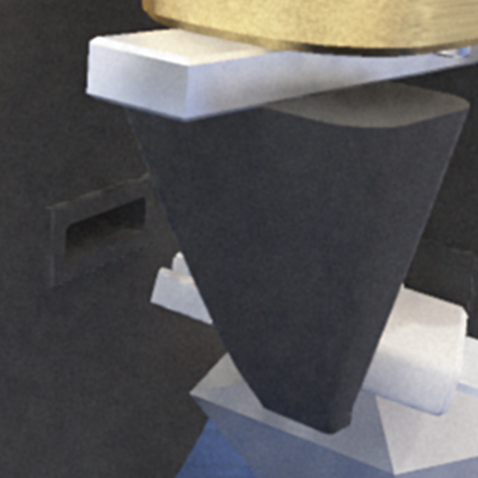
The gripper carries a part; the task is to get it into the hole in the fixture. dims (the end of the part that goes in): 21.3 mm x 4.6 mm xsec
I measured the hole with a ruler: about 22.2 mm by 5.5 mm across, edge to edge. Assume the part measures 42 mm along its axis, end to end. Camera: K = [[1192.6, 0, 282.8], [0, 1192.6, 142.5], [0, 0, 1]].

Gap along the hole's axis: 13.6 mm
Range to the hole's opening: 18.1 cm
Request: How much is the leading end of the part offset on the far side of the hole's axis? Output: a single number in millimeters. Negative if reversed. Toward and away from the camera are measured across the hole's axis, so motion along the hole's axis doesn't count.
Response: -2.8
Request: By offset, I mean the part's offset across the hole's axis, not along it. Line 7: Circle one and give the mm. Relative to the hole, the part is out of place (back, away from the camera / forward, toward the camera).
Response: Forward, toward the camera, 2.8 mm
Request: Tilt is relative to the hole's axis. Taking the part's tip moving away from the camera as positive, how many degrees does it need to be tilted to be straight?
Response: 17.1°
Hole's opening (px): (107, 228)
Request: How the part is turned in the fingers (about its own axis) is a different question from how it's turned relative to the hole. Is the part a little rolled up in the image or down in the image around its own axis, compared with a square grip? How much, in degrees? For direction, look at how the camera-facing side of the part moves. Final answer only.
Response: 6.0° up
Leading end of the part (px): (174, 266)
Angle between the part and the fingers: 100.2°
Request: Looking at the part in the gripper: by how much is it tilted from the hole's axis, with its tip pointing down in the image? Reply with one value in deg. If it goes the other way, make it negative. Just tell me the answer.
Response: -8.5
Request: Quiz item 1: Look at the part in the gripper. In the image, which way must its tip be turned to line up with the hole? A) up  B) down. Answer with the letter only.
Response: B
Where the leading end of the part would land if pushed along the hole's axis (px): (93, 251)
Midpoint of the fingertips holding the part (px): (379, 376)
